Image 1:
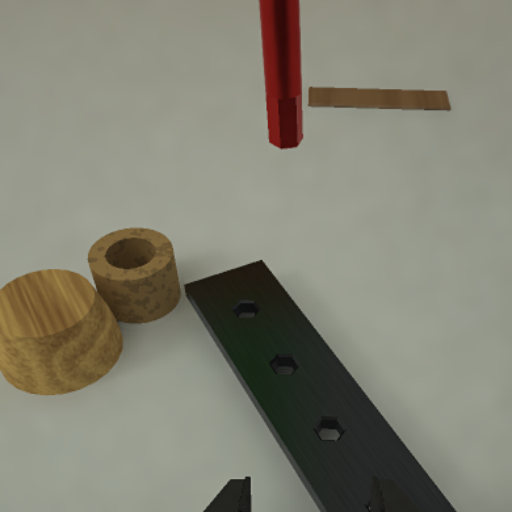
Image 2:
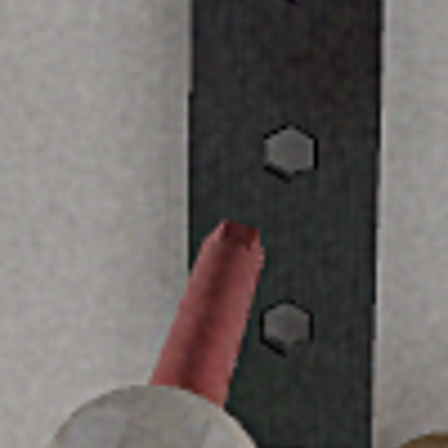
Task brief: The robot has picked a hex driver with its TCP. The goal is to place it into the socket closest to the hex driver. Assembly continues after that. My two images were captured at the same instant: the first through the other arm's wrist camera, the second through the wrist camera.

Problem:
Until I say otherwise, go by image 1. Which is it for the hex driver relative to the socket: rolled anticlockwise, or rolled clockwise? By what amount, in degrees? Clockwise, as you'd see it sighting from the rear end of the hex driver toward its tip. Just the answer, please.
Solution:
anticlockwise, 15°

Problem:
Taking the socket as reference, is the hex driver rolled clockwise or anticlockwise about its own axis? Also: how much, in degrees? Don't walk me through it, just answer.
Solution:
anticlockwise, 15°

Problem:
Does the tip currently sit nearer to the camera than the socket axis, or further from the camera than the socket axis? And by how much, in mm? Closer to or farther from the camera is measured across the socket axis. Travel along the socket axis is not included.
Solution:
further, 0.6 mm

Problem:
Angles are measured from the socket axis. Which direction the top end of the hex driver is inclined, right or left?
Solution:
It is inclined to the left.

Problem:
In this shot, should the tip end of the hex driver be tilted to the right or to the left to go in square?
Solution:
It should be tilted to the left.

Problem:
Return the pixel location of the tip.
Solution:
(286, 142)

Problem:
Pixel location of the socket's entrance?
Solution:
(284, 363)

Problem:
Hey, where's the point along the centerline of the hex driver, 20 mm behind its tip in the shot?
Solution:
(280, 32)

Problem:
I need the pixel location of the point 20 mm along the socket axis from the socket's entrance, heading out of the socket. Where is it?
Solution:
(283, 309)

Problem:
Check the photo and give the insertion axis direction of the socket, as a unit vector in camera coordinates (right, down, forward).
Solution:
[-0.02, 0.64, 0.77]

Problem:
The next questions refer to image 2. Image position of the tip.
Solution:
(234, 248)

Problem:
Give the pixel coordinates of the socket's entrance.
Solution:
(289, 153)

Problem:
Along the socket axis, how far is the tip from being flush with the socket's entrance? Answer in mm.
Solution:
63.9 mm

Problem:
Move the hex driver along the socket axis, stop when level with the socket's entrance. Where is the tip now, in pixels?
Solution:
(280, 153)

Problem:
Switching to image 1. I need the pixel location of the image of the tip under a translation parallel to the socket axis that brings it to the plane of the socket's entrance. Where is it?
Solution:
(288, 362)
